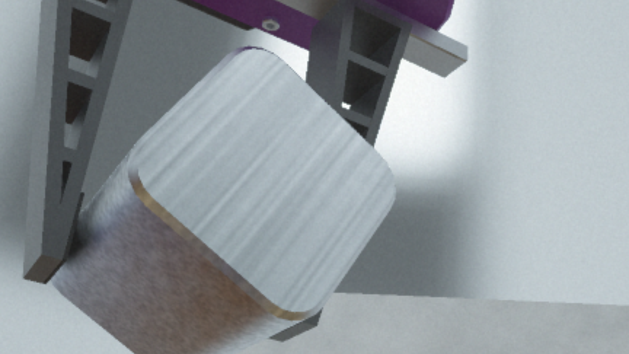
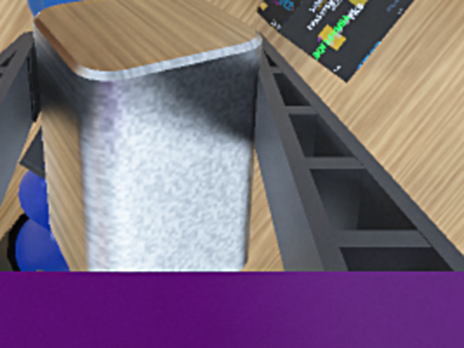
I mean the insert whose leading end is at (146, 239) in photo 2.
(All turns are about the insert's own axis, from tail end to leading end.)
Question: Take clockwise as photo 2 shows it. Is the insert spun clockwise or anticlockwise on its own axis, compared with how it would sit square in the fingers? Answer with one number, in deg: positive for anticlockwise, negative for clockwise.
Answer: +27

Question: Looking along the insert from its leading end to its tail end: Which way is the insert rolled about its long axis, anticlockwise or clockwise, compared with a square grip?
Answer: clockwise
